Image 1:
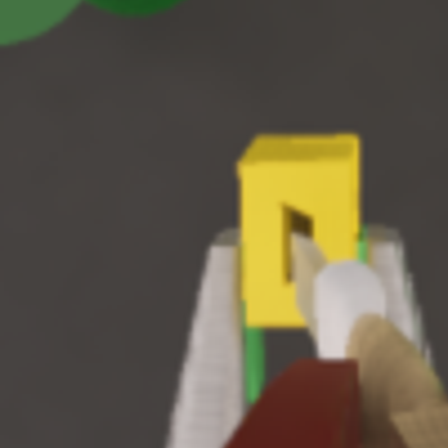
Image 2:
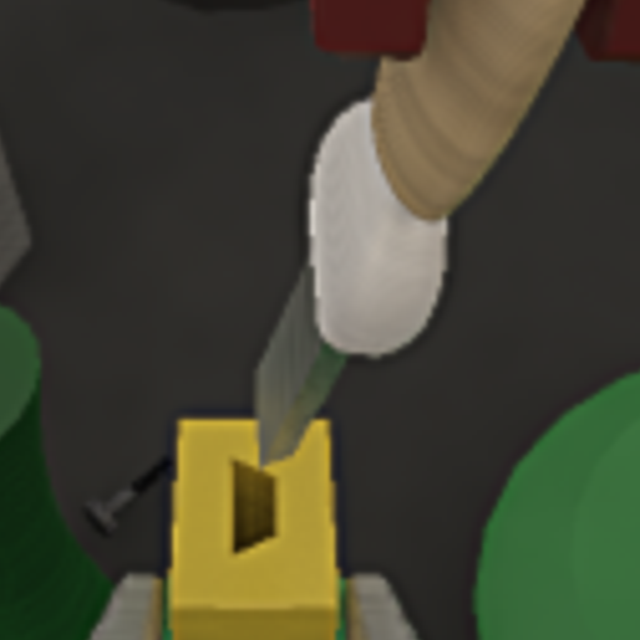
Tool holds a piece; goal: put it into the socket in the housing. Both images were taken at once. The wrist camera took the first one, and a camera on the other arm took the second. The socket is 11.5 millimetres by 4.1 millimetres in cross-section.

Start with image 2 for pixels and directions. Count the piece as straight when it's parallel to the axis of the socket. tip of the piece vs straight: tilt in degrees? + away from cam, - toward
+8°
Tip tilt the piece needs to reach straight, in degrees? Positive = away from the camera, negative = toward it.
-8°
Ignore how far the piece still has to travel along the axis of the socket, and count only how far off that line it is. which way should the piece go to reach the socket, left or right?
left
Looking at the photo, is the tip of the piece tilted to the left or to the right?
To the left.
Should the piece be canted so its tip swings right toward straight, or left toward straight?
Right
